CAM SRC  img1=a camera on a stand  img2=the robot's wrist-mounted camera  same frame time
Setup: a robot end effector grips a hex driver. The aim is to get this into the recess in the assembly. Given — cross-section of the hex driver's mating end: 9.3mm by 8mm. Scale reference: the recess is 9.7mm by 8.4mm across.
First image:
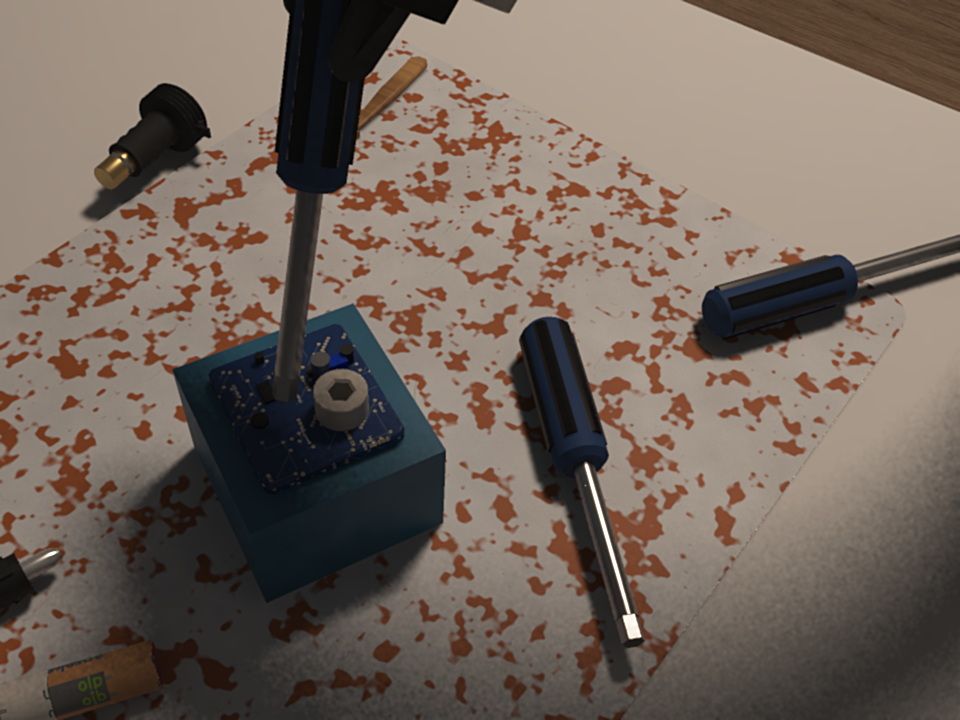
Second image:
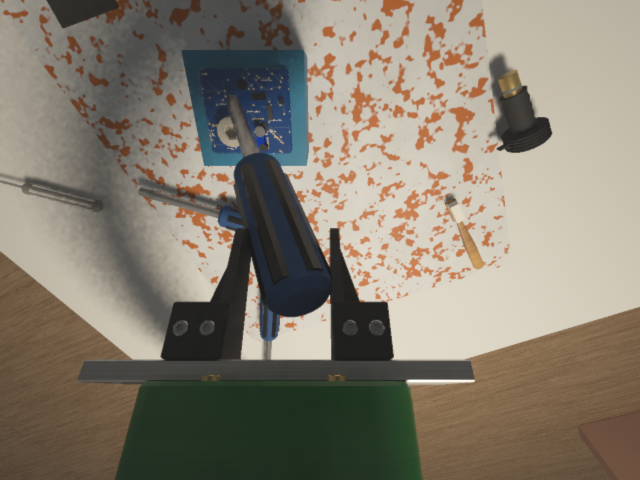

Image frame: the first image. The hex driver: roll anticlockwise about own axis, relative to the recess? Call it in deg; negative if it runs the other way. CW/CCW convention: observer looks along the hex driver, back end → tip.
-5
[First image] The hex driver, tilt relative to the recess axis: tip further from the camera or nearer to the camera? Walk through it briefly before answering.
If it were straight, the hex driver would be seen about 37° from end-on
It's seen about 64° from end-on
Its back end leans 64 - 37 = 27° further from the camera, so its tip points nearer to the camera
Answer: nearer
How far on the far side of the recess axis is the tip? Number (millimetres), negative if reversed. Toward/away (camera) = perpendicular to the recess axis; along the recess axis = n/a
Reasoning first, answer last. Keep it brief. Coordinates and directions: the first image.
The first image: tip at (284, 397), recess at (340, 389)
The second image: tip at (232, 100), recess at (231, 132)
Let g be the gap along the axis, d the offset away from the first image's camera, and s the offset to the right in the first image
s ≈ -20.9 mm
In the first image it looks -1.0 mm out along the axis: 0.61 g + 0.79 d + 0.03 s = -1.0
In the second image it looks -11.8 mm out along the axis: 0.31 g - 0.68 d + 0.66 s = -11.8
Solving: g = 2.0 mm, d = -2.0 mm
Answer: -2.0
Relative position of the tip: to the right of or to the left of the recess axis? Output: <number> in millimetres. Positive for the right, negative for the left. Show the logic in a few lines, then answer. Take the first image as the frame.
Tip at (284, 397), recess at (340, 389)
Gap along the axis ≈ 2.2 mm
Pushed straight in, it lands at (284, 401)
Its miss has a component of 56.8 px to the left
Scale that way ≈ 2.72 px/mm
Offset = 56.8 / 2.72 = 20.9 mm
Answer: -20.9
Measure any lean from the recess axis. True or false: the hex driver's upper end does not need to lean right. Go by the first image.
true
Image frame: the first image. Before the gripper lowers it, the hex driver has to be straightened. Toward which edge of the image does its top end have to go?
Left
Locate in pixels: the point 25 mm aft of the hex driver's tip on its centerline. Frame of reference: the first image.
(291, 335)
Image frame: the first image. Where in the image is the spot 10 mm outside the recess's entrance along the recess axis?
(339, 373)
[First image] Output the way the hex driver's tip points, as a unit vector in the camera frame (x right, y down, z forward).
[-0.18, 0.90, 0.38]
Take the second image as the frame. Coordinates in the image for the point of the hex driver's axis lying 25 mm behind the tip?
(238, 118)
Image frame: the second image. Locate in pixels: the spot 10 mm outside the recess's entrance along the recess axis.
(227, 134)
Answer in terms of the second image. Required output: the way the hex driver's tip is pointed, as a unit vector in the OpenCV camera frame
[-0.34, -0.73, 0.60]
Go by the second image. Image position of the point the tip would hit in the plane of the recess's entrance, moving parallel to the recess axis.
(233, 100)
